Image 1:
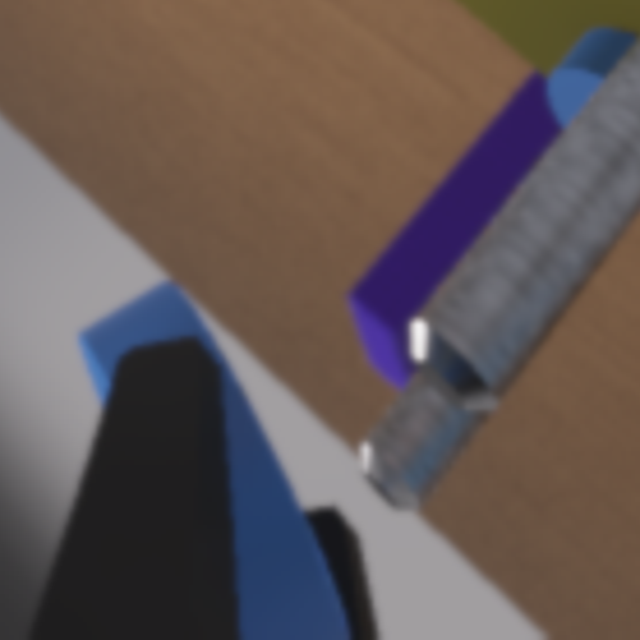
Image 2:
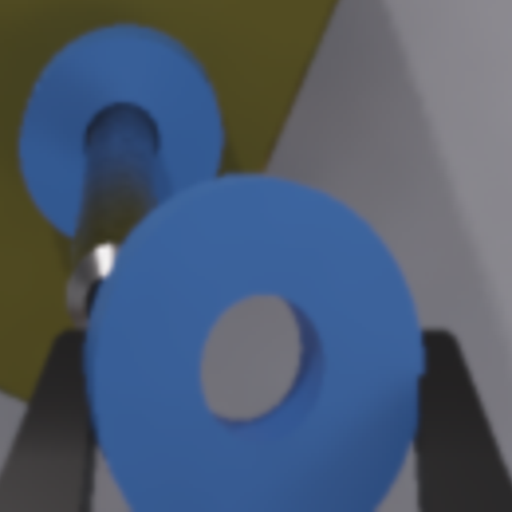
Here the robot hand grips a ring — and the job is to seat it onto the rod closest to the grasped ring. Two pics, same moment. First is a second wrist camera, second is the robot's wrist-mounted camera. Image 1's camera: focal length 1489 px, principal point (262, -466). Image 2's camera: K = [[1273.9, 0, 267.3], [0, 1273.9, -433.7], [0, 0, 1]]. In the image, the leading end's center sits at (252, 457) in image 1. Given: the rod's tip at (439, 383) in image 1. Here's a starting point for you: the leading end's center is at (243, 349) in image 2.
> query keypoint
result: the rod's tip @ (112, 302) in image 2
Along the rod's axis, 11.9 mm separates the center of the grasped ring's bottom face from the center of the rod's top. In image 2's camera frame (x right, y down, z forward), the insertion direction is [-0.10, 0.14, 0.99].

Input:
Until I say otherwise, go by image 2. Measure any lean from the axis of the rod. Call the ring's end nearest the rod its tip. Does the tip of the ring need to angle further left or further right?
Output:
Further right
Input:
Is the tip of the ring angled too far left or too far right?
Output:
Too far left
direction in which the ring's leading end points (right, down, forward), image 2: [-0.23, 0.37, 0.90]
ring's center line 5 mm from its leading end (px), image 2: (259, 364)
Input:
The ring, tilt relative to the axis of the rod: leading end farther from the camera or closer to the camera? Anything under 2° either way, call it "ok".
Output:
farther
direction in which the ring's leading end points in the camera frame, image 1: [0.86, -0.36, 0.36]
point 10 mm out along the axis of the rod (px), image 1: (334, 520)
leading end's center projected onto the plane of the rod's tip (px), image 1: (387, 292)
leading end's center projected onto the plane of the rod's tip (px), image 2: (231, 275)
